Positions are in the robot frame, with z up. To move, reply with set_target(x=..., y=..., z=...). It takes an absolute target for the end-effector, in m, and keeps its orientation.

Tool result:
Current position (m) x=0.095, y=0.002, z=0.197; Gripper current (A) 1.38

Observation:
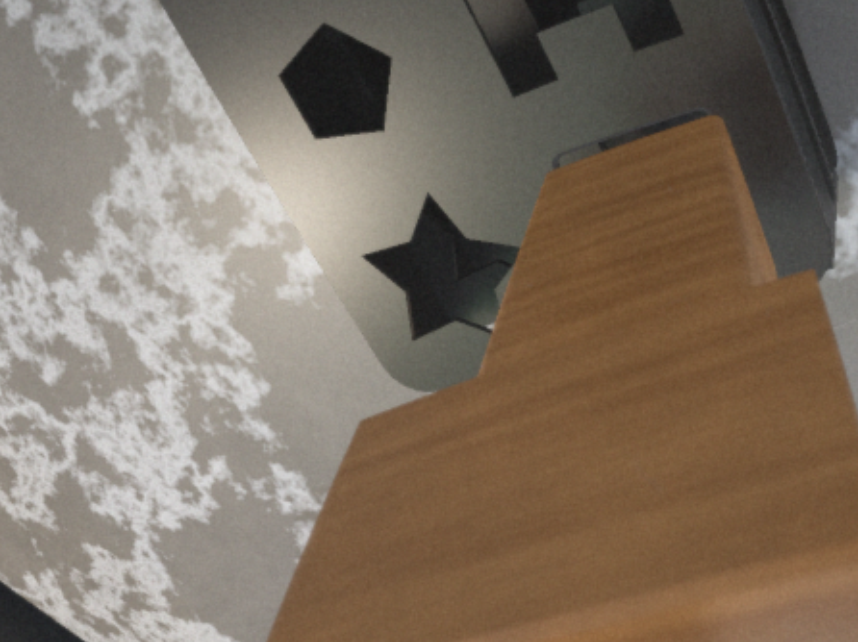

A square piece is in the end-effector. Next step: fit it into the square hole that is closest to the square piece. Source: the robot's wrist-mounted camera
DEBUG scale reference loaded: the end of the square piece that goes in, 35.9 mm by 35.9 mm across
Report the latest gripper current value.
1.38 A
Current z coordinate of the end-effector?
0.197 m
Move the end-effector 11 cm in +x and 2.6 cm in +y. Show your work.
Now at x=0.095, y=0.002, z=0.197
Move by x=0.110, y=0.026, z=0.000
x: 0.095 + 0.110 = 0.205
y: 0.002 + 0.026 = 0.028
z: 0.197 + 0.000 = 0.197
Answer: set_target(x=0.205, y=0.028, z=0.197)
